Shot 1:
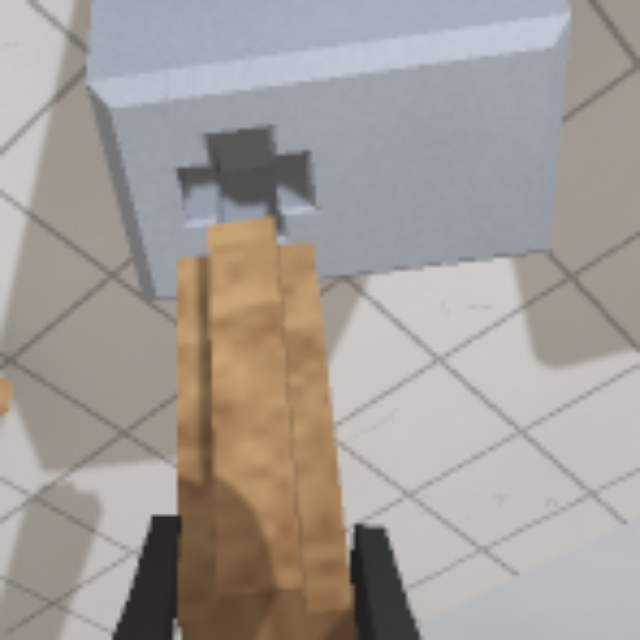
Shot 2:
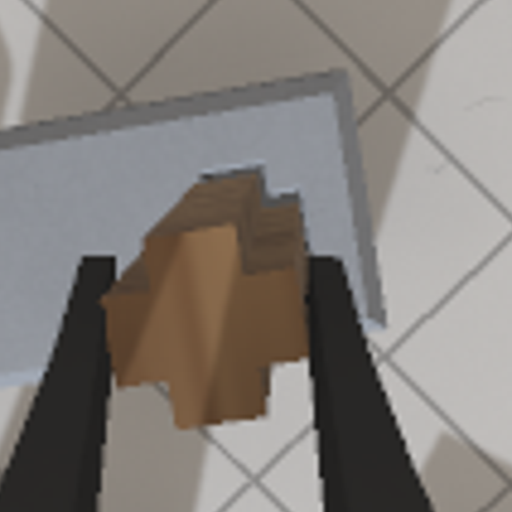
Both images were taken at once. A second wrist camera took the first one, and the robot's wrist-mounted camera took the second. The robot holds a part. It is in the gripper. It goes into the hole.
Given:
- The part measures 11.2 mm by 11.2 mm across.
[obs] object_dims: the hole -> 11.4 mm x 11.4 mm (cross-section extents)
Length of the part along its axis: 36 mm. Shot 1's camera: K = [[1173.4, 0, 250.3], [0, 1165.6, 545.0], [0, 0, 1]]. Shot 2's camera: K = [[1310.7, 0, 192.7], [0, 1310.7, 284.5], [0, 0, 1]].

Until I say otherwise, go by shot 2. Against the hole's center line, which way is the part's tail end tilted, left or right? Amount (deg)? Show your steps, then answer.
Tip at [236, 245]
30 mm back along its center line: [212, 309]
If it were straight, that would be at [211, 311]
The difference has a component of 0.3 px right
At about 16.4 px/mm, that's 0.3 / 16.4 = 0.0 mm
Its tail end leans asin(0.0 / 30) = 0° that way
Final answer: 0 deg

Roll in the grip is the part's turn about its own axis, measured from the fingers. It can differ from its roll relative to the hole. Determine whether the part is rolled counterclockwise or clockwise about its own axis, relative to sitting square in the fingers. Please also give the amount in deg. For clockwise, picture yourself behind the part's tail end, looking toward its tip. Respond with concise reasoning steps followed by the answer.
Across its tip, its midline runs from [171, 255] to [302, 234]
Square in the fingers, that would run from [170, 244] to [303, 246]
So it's rolled about 10° counterclockwise
Final answer: Counterclockwise, 10 deg
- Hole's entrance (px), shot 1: [245, 190]
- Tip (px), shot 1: [249, 275]
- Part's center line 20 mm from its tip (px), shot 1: [259, 454]
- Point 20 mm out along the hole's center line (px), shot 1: [253, 345]
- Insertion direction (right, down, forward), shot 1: [-0.04, -0.80, 0.60]
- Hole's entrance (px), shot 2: [242, 231]
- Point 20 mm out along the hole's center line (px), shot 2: [231, 263]
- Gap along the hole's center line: 11.2 mm
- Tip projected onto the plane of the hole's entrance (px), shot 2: [242, 228]
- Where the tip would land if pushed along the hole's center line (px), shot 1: [245, 192]
